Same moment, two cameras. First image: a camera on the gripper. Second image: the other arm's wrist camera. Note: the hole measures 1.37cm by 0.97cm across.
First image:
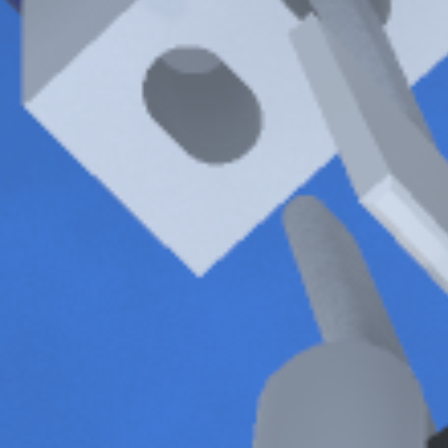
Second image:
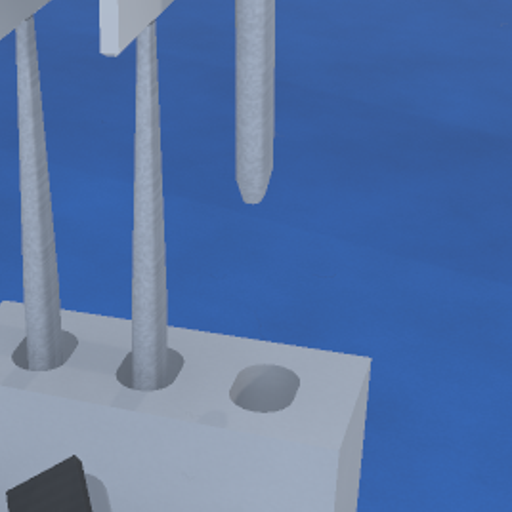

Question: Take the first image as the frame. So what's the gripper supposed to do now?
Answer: Swing the held piece's rear end 2 degrees away from the viewer, pivoting on its leading end. Move the held piece 7.2 mm to the left and 4.7 mm toward the viewer. Then slide it straight in.
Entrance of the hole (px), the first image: (203, 106)
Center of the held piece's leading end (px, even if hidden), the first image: (314, 220)
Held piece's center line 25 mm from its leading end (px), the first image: (349, 309)
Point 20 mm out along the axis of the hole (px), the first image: (219, 165)
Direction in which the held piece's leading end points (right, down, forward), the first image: [-0.21, -0.45, 0.87]
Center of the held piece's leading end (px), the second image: (254, 196)
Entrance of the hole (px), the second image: (264, 387)
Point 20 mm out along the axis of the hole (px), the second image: (269, 275)
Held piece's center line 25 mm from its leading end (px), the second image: (255, 36)
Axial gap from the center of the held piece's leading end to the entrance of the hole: 29.0 mm
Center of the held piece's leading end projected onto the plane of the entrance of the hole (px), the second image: (248, 358)
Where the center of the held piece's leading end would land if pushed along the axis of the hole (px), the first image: (281, 128)
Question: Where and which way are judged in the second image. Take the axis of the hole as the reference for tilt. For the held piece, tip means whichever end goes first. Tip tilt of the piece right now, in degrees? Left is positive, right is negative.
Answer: -2°
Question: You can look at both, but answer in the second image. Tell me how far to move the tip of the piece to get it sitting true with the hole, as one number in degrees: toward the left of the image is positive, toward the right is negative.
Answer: 2°
